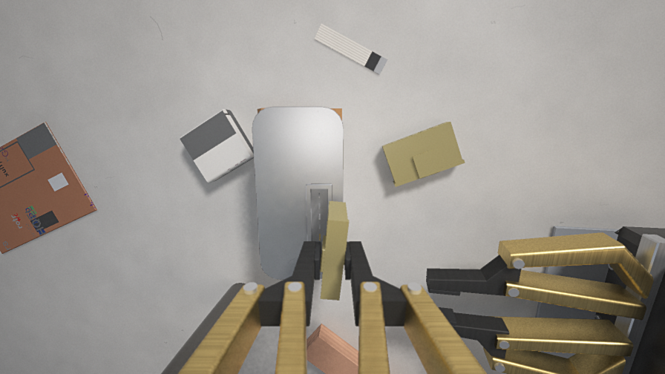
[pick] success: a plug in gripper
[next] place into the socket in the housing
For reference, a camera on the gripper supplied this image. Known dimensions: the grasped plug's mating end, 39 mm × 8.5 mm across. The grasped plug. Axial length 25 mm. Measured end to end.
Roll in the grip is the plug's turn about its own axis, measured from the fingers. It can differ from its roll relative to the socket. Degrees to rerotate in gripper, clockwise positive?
-5.4°
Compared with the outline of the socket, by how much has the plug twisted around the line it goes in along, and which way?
Clockwise, 5.4°.
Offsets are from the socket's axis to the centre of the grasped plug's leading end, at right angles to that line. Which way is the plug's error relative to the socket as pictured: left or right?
Right
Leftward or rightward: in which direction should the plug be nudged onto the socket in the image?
Leftward
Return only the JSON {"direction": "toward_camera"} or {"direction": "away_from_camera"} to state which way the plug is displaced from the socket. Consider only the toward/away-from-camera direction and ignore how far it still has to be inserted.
{"direction": "away_from_camera"}
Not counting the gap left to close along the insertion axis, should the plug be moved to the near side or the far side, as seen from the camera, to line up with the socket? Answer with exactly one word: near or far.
near
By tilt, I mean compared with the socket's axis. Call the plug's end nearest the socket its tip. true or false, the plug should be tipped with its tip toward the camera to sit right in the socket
false
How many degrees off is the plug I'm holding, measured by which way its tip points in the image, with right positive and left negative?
2.3°
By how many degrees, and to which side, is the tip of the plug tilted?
2.3° to the right
